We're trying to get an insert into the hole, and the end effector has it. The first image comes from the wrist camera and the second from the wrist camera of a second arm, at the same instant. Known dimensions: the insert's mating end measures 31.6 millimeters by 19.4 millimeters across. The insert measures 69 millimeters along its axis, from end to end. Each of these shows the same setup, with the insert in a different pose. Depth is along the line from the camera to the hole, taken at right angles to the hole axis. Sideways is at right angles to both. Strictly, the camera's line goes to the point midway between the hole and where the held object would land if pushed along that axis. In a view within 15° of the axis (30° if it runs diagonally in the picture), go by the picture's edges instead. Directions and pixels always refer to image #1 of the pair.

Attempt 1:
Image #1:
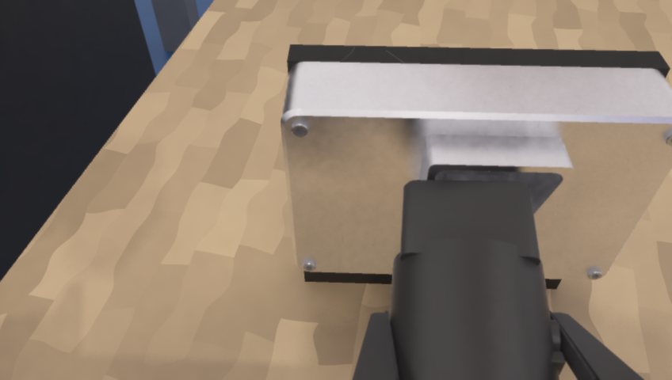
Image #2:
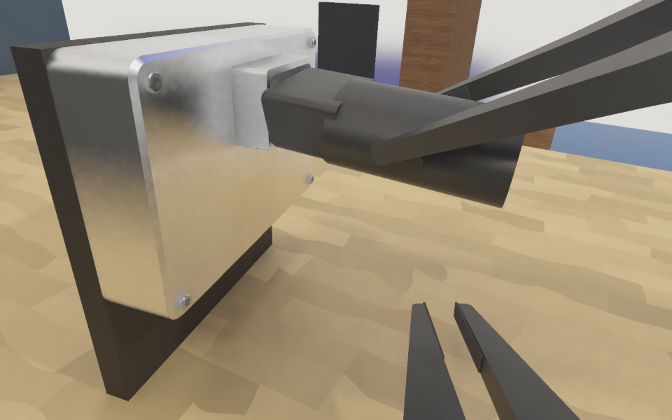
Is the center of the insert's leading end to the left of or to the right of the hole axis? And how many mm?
left, 7.6 mm
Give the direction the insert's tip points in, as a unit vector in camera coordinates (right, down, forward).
[0.11, -0.76, 0.63]

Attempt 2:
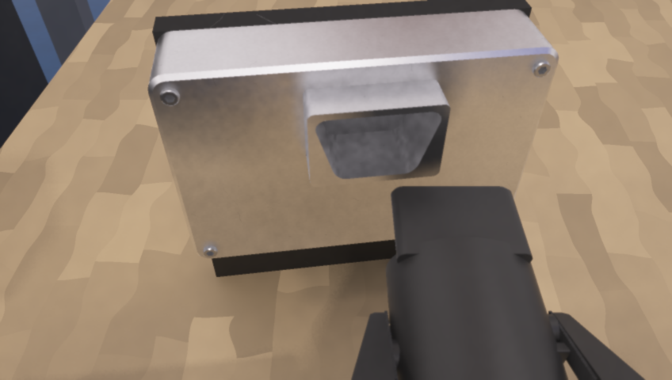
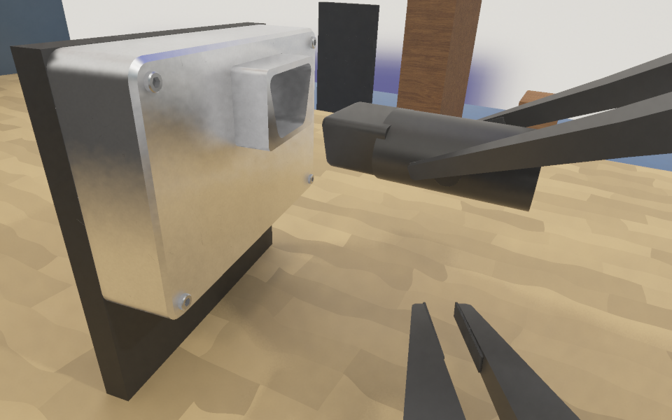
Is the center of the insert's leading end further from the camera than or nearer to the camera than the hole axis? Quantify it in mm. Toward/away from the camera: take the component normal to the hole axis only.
further, 19.6 mm
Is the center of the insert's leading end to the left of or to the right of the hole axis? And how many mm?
right, 11.9 mm
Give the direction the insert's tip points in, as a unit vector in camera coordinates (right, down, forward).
[0.00, -0.70, 0.71]

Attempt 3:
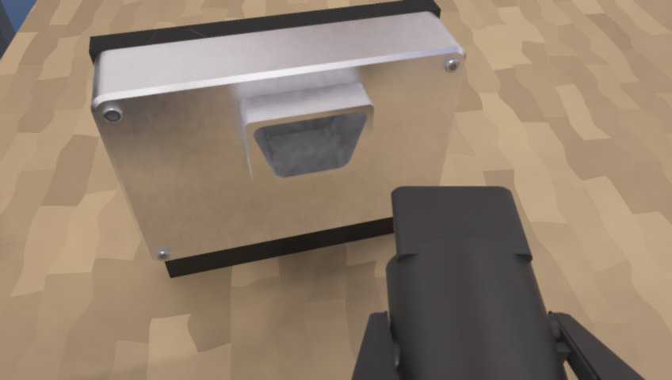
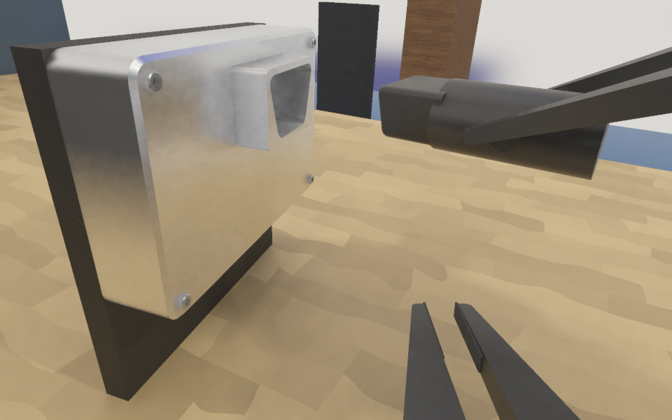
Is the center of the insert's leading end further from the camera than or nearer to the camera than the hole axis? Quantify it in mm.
further, 15.4 mm
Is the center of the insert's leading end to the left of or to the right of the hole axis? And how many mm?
right, 26.9 mm
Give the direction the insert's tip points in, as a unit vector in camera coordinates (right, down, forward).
[0.00, -0.70, 0.71]

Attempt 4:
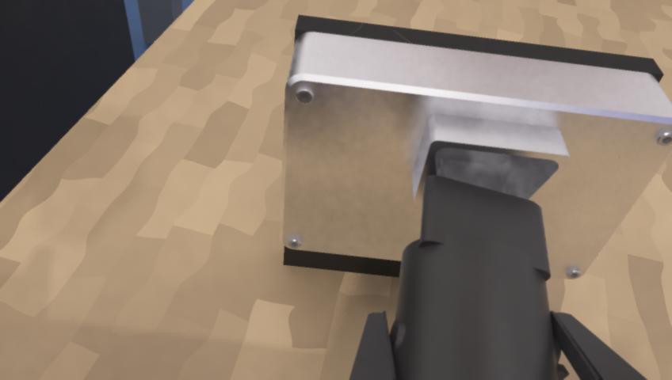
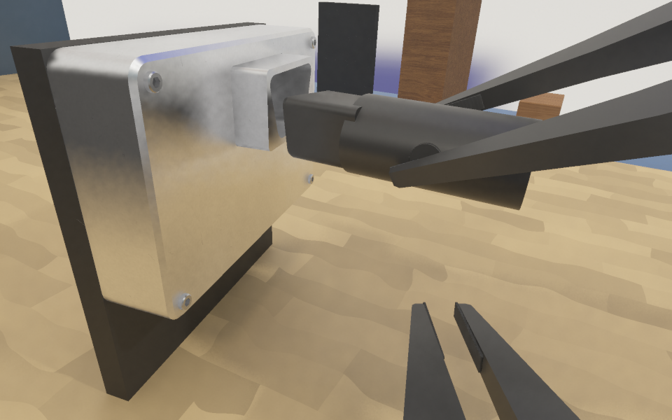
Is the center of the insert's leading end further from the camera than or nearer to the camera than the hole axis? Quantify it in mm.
further, 3.9 mm
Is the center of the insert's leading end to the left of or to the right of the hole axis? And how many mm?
left, 5.6 mm
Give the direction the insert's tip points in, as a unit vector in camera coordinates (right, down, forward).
[0.16, -0.70, 0.69]

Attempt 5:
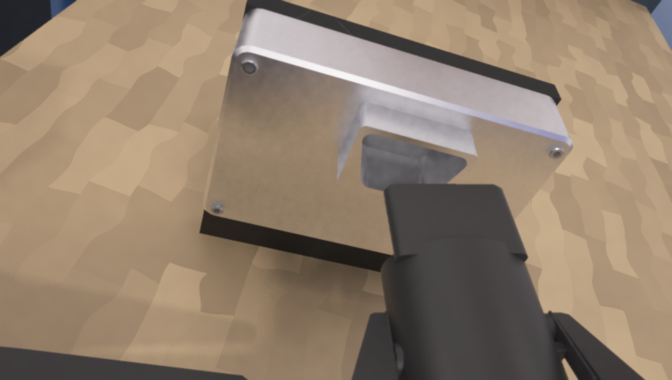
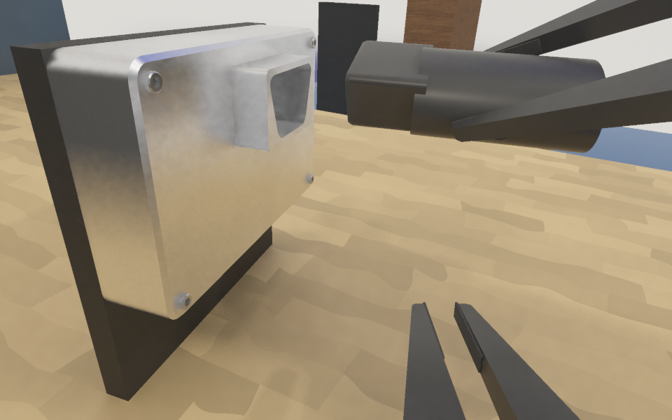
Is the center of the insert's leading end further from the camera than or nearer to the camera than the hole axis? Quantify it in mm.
nearer, 3.0 mm
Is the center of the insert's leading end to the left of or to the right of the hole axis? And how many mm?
right, 7.4 mm
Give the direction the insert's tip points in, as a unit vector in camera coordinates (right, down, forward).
[-0.07, -0.73, 0.68]
